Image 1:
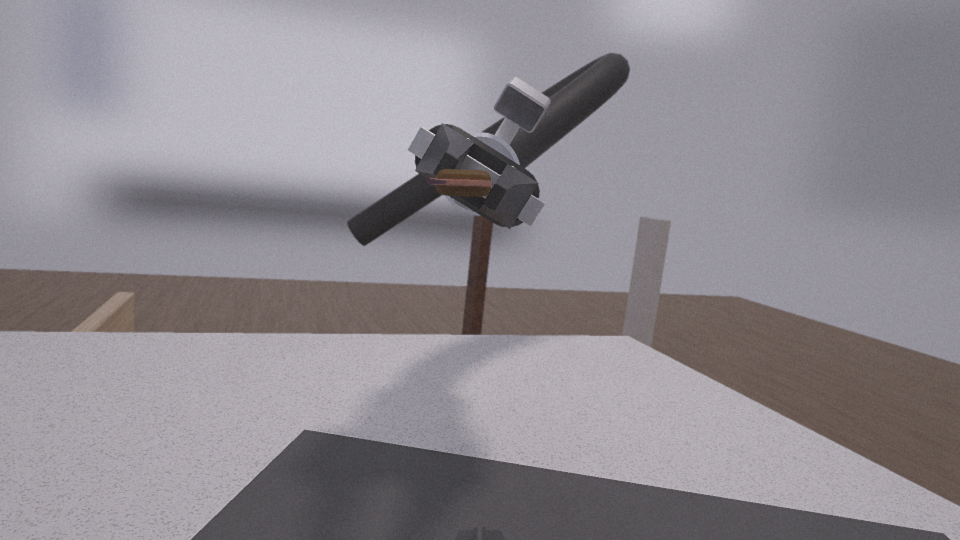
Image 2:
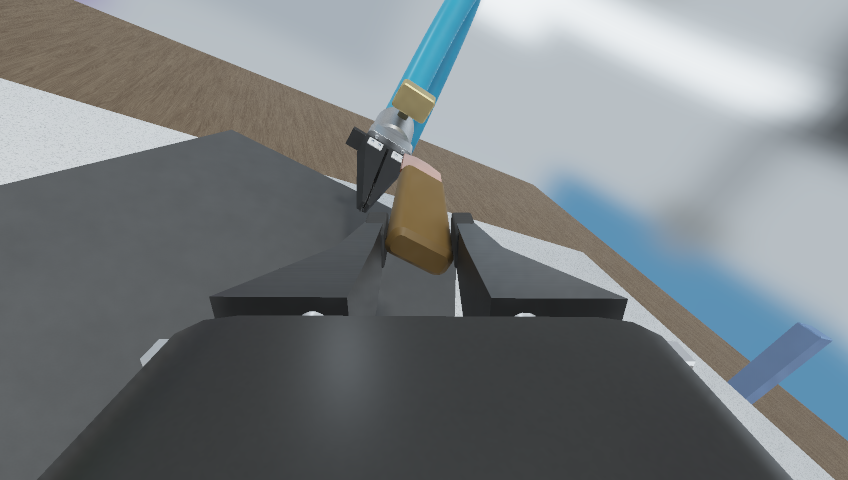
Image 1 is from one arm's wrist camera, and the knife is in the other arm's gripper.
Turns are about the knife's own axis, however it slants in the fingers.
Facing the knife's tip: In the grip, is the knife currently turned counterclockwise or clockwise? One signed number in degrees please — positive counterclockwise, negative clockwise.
30
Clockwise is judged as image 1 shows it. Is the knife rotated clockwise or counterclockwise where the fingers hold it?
counterclockwise
